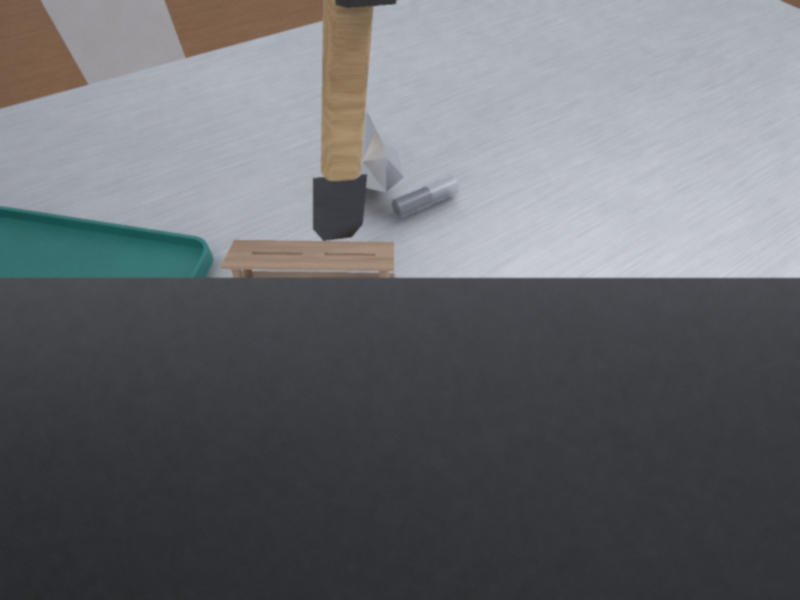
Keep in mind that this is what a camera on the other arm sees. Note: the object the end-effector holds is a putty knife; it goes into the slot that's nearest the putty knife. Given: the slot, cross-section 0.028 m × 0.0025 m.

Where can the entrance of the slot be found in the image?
(350, 254)
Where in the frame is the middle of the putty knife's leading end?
(337, 239)
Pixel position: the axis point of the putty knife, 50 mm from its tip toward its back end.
(341, 148)
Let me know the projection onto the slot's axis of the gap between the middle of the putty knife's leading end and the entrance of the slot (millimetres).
11 mm
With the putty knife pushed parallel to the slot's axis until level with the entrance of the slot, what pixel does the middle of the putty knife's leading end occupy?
(338, 255)
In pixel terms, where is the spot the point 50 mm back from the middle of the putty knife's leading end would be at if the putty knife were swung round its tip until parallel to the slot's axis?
(330, 145)
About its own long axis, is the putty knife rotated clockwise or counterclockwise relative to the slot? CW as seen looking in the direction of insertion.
counterclockwise
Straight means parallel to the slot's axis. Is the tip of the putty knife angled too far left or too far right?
Too far left
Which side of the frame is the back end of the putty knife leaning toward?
Right
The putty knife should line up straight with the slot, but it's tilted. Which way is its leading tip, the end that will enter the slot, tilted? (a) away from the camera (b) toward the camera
a
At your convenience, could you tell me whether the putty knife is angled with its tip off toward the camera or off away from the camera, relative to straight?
Away
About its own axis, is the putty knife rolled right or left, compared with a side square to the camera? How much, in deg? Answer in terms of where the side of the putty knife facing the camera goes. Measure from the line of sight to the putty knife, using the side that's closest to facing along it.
right, 18 degrees
